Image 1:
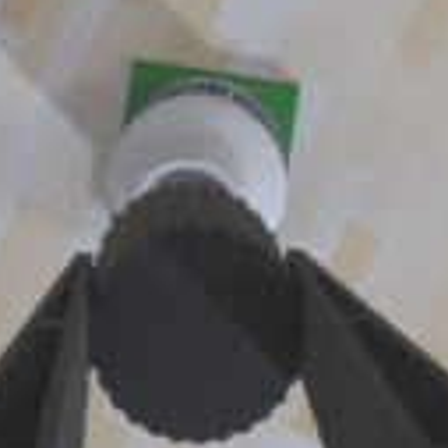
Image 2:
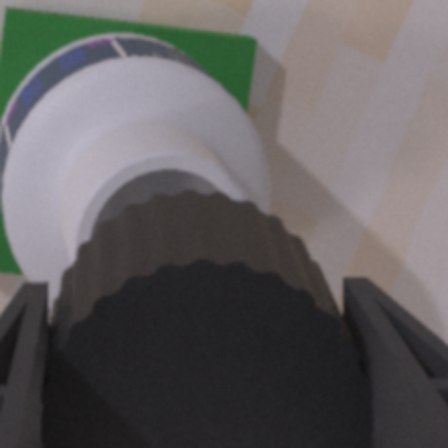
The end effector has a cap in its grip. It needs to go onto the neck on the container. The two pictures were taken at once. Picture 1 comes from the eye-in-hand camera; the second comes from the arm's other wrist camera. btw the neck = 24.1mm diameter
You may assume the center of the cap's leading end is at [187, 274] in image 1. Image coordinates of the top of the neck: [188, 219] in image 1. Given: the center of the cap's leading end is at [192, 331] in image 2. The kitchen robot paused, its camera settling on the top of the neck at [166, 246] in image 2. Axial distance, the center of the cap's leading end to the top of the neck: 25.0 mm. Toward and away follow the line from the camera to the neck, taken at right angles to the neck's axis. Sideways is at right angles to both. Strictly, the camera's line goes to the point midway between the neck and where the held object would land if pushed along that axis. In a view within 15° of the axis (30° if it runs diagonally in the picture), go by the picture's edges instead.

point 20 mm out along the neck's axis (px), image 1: [179, 261]
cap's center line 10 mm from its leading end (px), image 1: [192, 302]
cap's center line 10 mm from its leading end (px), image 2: [199, 375]
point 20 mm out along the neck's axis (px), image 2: [199, 309]
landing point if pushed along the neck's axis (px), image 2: [152, 249]
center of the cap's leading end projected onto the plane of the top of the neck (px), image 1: [198, 219]

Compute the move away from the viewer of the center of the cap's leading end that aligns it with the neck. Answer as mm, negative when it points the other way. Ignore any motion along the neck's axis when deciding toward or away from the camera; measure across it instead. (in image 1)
1

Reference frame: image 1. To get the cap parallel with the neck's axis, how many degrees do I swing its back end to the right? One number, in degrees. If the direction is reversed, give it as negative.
-8

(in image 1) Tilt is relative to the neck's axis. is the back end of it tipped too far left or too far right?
right

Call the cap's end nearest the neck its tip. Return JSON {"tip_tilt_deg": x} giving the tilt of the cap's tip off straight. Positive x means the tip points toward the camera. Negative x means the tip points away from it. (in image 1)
{"tip_tilt_deg": -2}

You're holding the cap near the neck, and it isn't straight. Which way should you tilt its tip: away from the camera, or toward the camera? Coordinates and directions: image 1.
toward
